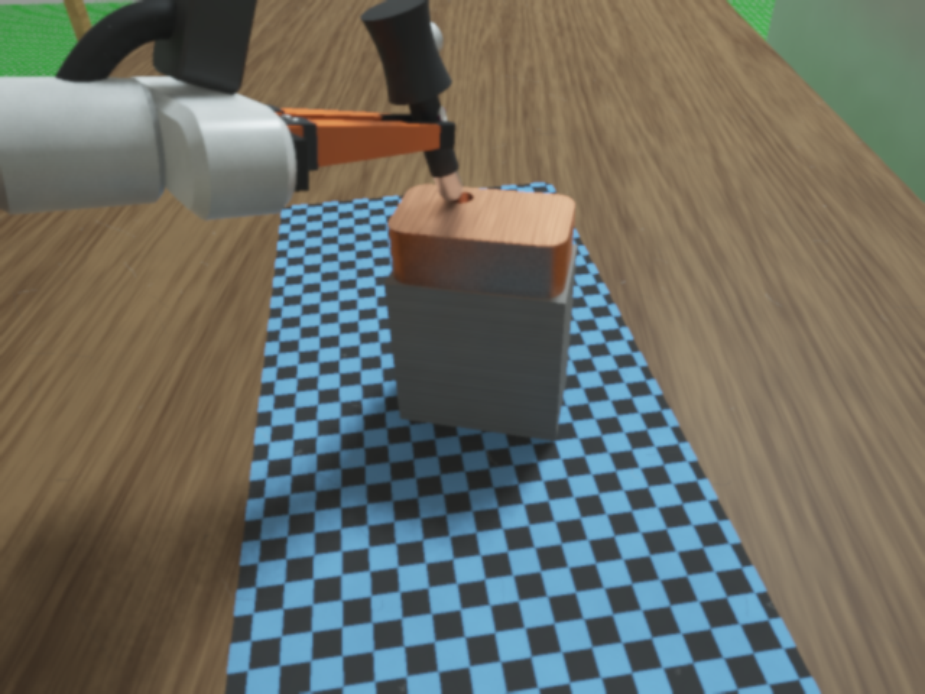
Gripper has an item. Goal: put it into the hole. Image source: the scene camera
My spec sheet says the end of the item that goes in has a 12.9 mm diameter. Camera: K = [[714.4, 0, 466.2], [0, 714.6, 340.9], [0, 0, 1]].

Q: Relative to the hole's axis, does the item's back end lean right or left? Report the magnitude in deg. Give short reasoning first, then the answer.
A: Tip at [452, 195]
50 mm back along its center line: [424, 103]
If it were straight, that would be at [448, 100]
The difference has a component of 24.3 px left
At about 2.11 px/mm, that's 24.3 / 2.11 = 11.5 mm
Its back end leans asin(11.5 / 50) = 13° that way, so its tip points right
So: left, 13°
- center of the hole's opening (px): [461, 197]
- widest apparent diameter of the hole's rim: 25 px
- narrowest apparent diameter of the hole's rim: 12 px
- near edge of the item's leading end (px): [452, 200]
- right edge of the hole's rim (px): [473, 196]
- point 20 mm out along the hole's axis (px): [459, 161]
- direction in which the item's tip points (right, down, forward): [0.26, 0.75, 0.61]
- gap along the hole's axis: 2.6 mm
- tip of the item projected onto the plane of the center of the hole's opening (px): [452, 200]
